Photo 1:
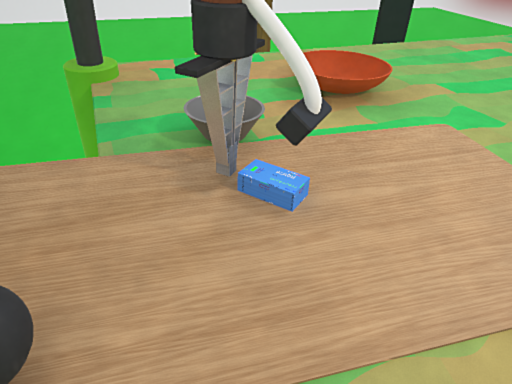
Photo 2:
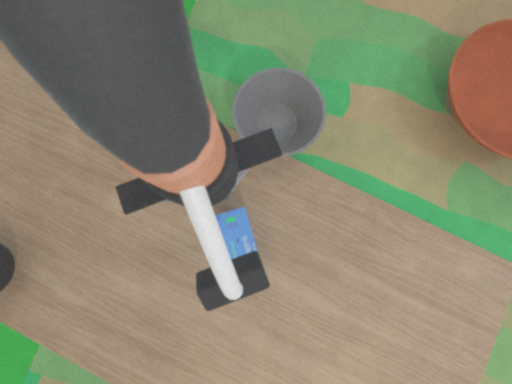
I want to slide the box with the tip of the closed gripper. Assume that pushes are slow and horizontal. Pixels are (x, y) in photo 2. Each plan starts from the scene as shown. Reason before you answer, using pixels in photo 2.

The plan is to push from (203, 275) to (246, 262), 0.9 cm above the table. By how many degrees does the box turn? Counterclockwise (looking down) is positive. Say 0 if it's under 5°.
Center of mass: (237, 239)
Looking along the push, its line passes 2.7 cm right of the center of mass.
Pushing on the right turns it counterclockwise.
Answer: 40

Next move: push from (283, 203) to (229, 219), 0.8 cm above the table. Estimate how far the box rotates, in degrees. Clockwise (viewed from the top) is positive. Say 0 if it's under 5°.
Center of mass: (237, 239)
Looking along the push, its line passes 2.5 cm right of the center of mass.
Pushing on the right turns it counterclockwise.
Answer: -41

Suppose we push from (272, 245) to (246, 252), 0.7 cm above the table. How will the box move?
Center of mass: (237, 239)
Looking along the push, its line passes 1.7 cm left of the center of mass.
Pushing on the left turns it clockwise.
Answer: It slides, and turns clockwise by about 30° (seen from above).

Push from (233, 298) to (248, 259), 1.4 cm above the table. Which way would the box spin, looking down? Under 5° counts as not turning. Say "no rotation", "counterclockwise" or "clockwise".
Center of mass: (237, 239)
Looking along the push, its line passes 1.9 cm right of the center of mass.
Pushing on the right turns it counterclockwise.
Answer: counterclockwise

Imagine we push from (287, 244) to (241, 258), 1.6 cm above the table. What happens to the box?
Center of mass: (237, 239)
Looking along the push, its line passes 2.1 cm left of the center of mass.
Pushing on the left turns it clockwise.
Answer: It slides, and turns clockwise by about 35° (seen from above).
